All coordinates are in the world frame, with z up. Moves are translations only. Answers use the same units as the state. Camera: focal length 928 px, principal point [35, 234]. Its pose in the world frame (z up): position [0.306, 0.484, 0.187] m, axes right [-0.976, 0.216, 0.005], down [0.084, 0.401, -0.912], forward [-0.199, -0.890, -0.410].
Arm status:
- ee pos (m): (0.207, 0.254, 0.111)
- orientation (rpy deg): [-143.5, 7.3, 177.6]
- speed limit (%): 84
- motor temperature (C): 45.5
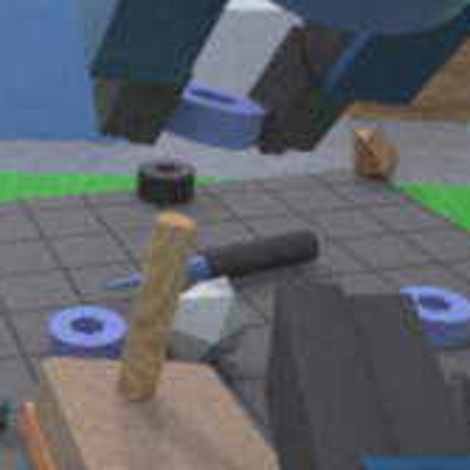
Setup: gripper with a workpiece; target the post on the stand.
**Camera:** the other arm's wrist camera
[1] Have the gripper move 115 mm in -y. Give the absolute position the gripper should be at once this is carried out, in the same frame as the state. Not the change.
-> (0.207, 0.139, 0.111)
